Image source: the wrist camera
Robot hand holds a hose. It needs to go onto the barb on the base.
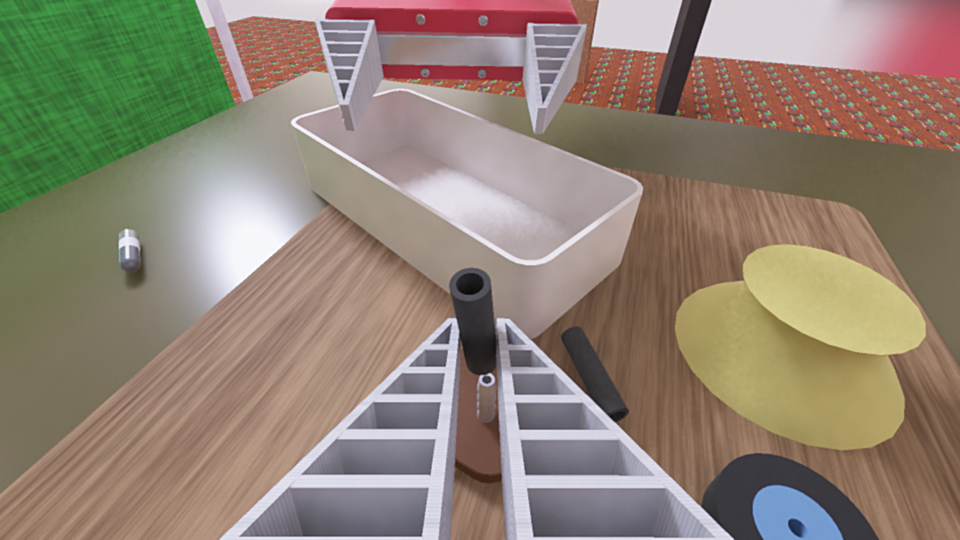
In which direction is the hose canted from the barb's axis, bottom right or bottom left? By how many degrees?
4° right

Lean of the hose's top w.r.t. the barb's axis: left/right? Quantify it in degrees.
4° left

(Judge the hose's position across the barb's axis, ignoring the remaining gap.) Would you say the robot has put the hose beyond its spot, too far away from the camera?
Yes

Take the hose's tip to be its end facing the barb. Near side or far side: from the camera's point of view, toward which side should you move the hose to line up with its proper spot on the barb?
Near side

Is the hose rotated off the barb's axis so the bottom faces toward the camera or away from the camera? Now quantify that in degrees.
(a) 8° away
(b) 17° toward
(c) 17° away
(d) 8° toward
a

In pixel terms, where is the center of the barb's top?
(486, 379)

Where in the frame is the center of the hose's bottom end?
(481, 360)

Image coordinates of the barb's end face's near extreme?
(486, 386)

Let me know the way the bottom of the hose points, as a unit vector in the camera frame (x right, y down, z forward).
[0.08, 0.64, 0.76]

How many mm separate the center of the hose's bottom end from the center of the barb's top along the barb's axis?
8.7 mm

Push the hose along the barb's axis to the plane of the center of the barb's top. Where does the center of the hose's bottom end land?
(481, 375)

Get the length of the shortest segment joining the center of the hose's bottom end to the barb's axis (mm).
2.3
